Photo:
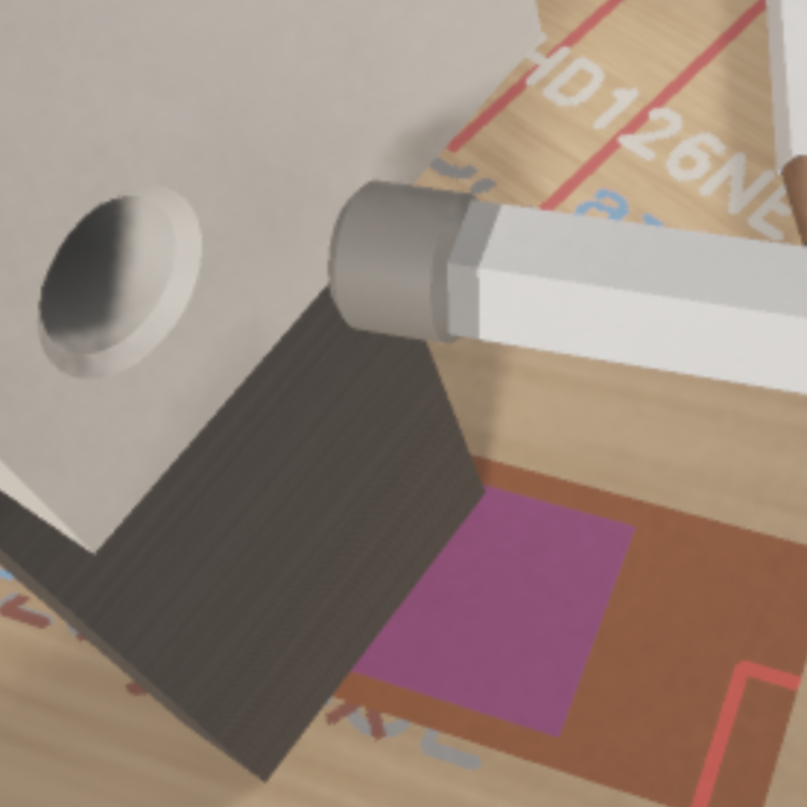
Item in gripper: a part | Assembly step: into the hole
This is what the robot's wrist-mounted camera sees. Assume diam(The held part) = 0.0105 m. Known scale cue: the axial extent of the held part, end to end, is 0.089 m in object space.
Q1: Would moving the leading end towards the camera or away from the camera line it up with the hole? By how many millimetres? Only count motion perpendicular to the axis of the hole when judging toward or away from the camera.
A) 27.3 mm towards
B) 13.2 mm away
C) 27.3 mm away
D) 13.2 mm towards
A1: D

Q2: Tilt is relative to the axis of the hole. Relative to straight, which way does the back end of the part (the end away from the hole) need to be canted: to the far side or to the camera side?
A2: Camera side

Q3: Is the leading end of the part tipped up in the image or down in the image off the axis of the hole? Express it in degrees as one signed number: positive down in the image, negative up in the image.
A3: 18

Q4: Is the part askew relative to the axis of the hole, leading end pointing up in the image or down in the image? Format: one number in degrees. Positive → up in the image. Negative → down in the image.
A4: -18

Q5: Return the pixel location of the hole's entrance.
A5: (123, 284)

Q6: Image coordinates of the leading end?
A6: (355, 252)

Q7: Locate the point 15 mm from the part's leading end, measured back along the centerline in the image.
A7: (557, 284)

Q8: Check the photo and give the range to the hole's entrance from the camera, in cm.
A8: 9.6 cm

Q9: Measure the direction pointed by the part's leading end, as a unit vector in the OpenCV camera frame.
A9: [-0.95, -0.17, 0.26]

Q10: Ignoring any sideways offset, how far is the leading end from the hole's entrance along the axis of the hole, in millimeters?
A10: 5.4 mm

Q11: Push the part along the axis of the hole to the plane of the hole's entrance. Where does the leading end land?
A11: (297, 222)
